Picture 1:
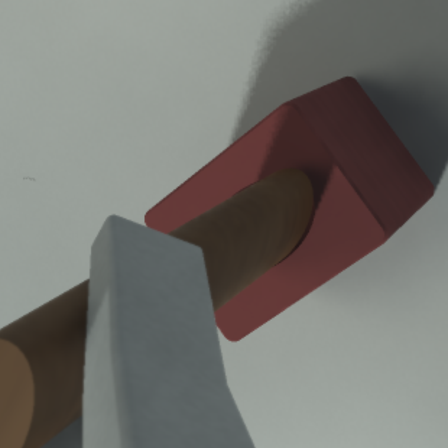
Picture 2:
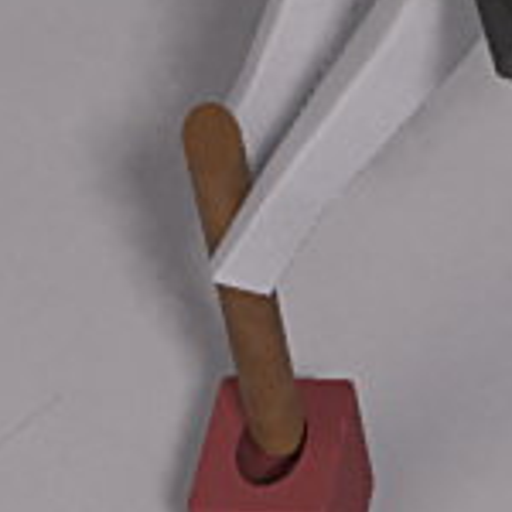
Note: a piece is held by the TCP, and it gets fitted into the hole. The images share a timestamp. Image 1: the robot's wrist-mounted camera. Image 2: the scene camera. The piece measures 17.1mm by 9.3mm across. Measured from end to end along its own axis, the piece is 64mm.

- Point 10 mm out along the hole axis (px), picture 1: [228, 247]
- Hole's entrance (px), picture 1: [258, 227]
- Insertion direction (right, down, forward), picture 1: [0.41, -0.21, 0.89]
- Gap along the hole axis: 2.0 mm
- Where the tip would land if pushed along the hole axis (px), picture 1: [278, 216]

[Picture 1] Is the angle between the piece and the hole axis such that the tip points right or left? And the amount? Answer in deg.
0 degrees
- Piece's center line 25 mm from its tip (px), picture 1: [190, 275]
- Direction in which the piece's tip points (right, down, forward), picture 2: [0.08, 0.67, 0.74]
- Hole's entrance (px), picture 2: [271, 443]
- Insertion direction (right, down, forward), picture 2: [0.08, 0.67, 0.74]
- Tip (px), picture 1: [272, 220]

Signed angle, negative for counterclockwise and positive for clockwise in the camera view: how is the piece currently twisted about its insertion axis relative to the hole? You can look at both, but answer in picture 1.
-19°

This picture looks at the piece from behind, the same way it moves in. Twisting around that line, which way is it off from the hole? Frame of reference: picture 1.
Counterclockwise.

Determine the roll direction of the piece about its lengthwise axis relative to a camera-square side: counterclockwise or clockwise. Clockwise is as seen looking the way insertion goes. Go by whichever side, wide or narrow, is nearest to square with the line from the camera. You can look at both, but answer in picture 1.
Counterclockwise
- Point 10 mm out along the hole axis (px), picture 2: [262, 402]
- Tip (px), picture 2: [275, 419]
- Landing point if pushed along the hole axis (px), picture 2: [277, 427]
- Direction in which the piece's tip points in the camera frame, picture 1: [0.41, -0.21, 0.89]

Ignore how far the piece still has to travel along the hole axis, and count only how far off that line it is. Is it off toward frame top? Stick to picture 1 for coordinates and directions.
Yes

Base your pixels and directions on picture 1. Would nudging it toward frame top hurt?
Yes
